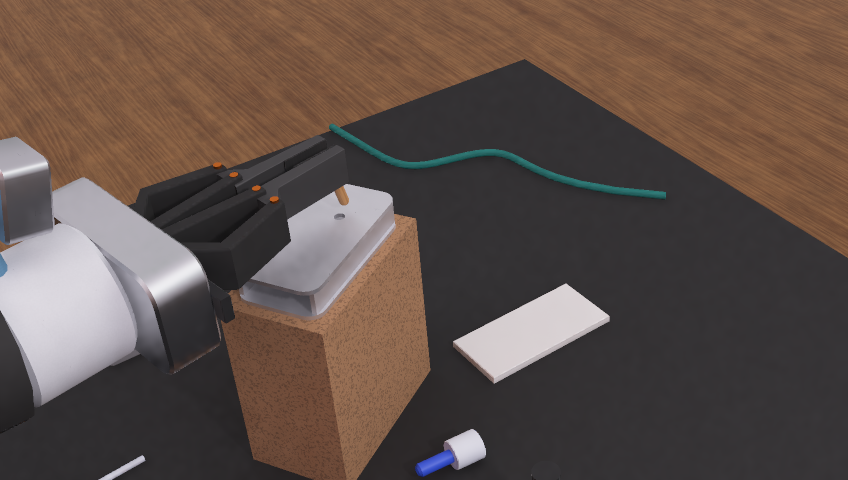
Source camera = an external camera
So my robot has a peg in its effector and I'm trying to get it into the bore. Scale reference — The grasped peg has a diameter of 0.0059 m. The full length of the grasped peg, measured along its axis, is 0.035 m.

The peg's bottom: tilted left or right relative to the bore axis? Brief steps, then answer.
Bottom at [345, 204]
10 mm back along its center line: [339, 190]
If it were straight, that would be at [343, 189]
The difference has a component of 4.2 px left
At about 1.79 px/mm, that's 4.2 / 1.79 = 2.3 mm
Its top leans asin(2.3 / 10) = 13° that way, so its bottom points right
=> right

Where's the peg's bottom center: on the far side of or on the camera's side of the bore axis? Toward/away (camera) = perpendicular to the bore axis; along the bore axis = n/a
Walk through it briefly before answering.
Bottom at [345, 204], bore at [339, 216]
Gap along the axis ≈ 5.2 mm
Pushed straight in, it lands at [346, 212]
Its miss has a component of 3.5 px away from the camera
Scale that way ≈ 1.0 px/mm
Offset = 3.5 / 1.0 = 3.5 mm
=> far side

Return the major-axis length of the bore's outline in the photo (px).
12

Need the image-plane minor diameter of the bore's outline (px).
7

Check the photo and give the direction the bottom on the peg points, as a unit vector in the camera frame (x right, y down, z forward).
[0.31, 0.77, 0.55]
